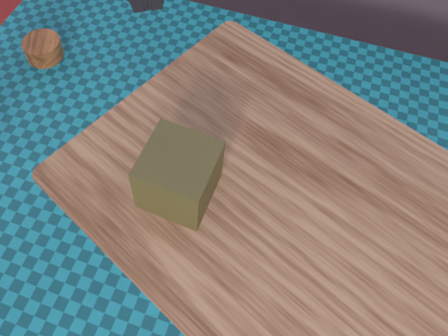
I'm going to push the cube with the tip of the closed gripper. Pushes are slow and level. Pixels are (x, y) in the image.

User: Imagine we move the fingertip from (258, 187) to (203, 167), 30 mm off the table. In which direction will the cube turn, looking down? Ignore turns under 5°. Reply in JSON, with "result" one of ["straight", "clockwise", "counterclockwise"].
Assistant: {"result": "counterclockwise"}
